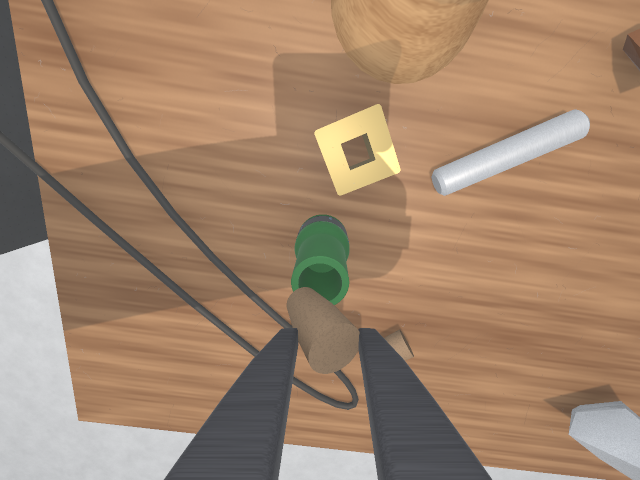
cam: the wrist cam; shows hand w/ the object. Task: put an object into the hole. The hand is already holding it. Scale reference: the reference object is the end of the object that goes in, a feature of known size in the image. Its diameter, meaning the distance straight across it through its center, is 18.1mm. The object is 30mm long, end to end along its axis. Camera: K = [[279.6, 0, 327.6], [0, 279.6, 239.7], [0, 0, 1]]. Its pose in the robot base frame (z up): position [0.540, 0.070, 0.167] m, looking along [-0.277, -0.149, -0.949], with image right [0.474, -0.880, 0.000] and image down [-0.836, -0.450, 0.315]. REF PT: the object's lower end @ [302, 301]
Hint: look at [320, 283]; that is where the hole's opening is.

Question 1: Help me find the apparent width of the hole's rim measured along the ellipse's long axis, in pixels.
44
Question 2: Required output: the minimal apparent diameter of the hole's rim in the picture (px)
39
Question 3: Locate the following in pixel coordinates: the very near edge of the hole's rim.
[322, 263]
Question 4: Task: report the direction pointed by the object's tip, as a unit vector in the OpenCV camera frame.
[-0.44, -0.32, 0.84]
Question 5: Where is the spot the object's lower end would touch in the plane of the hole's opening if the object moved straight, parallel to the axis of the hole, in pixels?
[302, 297]
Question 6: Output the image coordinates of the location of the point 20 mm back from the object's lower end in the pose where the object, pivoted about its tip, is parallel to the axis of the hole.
[297, 331]
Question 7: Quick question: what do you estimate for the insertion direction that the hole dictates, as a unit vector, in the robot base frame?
[0.00, 0.00, -1.00]
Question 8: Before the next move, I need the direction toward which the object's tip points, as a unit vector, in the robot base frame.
[-0.17, 0.40, -0.90]
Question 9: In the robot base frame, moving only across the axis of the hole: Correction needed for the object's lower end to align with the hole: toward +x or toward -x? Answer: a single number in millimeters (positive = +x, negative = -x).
9.5
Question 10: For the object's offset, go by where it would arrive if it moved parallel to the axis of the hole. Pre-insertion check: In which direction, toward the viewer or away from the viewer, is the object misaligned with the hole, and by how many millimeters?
Away from the viewer, 7.7 mm
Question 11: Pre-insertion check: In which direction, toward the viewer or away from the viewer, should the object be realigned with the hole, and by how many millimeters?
Toward the viewer, 7.7 mm
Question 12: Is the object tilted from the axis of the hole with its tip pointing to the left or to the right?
left
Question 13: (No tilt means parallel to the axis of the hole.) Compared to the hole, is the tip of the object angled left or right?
Left.
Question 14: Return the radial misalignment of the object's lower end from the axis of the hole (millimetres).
10.1
